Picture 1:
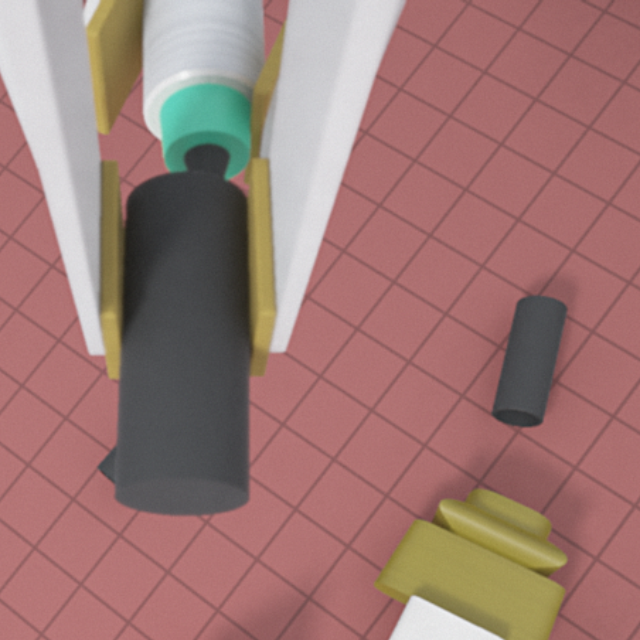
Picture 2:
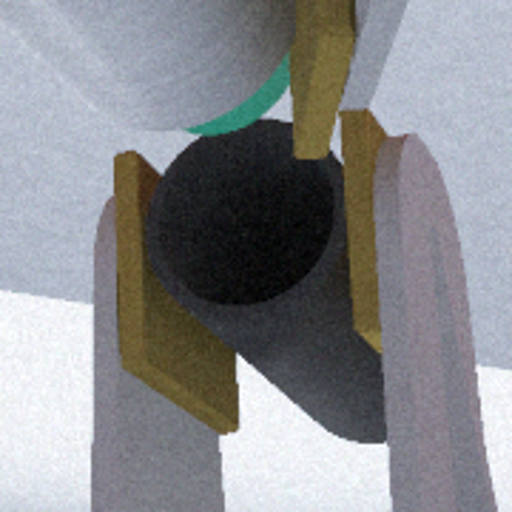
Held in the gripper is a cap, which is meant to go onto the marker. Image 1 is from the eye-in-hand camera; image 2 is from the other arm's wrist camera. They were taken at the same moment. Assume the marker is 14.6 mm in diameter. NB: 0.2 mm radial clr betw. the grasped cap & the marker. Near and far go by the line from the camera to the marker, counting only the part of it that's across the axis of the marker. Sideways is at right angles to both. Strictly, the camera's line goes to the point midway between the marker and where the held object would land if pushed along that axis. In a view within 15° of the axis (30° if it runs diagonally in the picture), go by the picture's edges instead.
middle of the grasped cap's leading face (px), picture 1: (187, 206)
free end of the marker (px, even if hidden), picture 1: (207, 187)
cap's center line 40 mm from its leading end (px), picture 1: (182, 475)
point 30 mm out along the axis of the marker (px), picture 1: (212, 368)
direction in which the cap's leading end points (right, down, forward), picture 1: [0.02, -0.96, 0.27]
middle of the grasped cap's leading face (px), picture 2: (245, 217)
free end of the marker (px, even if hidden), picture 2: (242, 81)
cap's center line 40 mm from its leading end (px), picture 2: (368, 351)
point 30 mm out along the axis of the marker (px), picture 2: (354, 211)
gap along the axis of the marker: 8.5 mm
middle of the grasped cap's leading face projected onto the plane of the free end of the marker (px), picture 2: (208, 180)
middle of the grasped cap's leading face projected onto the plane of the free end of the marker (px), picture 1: (186, 155)
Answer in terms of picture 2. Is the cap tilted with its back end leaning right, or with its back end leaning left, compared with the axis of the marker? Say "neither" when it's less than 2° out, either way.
neither
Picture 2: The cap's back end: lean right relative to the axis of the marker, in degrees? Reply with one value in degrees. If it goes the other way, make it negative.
-1
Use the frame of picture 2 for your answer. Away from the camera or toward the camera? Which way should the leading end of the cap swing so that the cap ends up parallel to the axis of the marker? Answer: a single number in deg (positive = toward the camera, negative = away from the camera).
-2
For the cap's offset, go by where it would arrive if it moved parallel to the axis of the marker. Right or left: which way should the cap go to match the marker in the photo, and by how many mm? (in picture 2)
Right, 7.2 mm
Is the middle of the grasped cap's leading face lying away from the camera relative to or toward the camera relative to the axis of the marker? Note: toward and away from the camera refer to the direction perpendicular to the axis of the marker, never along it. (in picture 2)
toward
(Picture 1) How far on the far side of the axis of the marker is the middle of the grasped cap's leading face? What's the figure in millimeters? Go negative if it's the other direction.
-7.9
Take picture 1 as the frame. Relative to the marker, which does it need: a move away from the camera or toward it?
away
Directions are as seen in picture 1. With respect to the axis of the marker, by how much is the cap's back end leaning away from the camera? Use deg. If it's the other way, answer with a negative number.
0
